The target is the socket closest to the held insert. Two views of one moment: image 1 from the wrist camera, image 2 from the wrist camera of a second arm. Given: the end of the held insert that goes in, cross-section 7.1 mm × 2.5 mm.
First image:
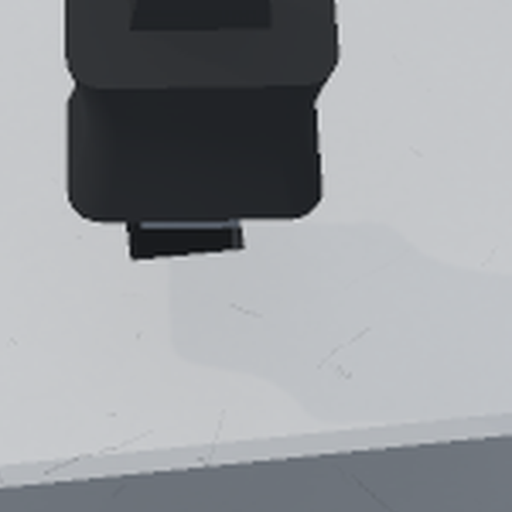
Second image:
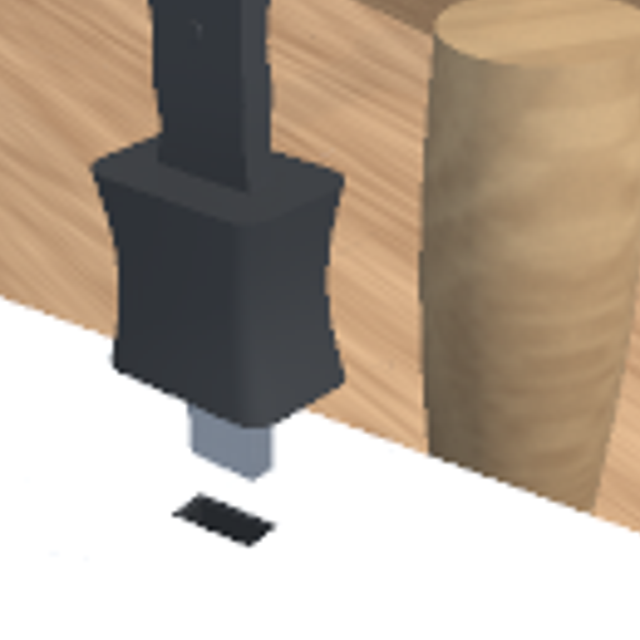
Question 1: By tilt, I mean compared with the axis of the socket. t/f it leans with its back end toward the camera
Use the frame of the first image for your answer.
true
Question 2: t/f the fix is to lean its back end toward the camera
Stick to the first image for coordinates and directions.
false
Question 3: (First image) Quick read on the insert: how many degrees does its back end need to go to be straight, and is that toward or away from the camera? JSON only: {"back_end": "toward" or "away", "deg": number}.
{"back_end": "away", "deg": 1.9}
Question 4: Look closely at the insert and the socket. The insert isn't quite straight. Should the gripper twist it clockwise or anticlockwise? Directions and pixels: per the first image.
anticlockwise
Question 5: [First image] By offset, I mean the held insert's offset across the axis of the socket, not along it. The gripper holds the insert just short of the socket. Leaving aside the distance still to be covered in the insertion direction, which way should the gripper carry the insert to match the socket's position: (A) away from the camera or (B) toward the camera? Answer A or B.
A
